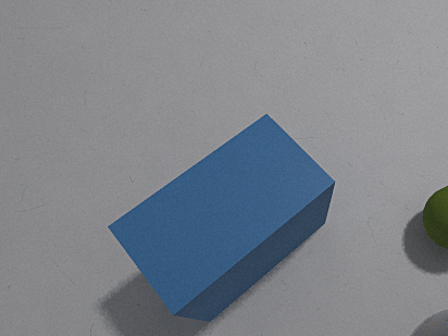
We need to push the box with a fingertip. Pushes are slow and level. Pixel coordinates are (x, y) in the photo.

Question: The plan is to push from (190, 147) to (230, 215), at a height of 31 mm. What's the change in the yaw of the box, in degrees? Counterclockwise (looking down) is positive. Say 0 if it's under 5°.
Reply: 0
